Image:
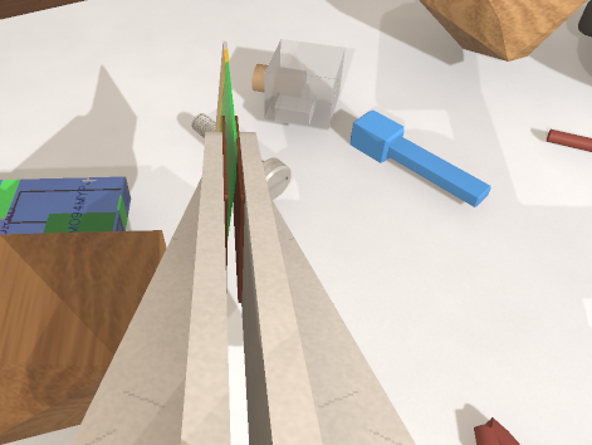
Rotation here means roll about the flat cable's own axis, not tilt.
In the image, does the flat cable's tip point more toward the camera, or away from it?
Away
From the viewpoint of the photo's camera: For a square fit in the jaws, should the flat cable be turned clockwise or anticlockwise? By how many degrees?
4° anticlockwise
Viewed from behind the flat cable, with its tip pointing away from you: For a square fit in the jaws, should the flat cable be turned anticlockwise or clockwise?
Anticlockwise
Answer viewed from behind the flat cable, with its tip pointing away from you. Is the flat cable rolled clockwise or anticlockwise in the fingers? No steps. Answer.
Clockwise
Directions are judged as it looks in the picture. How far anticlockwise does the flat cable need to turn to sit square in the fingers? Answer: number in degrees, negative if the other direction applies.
4
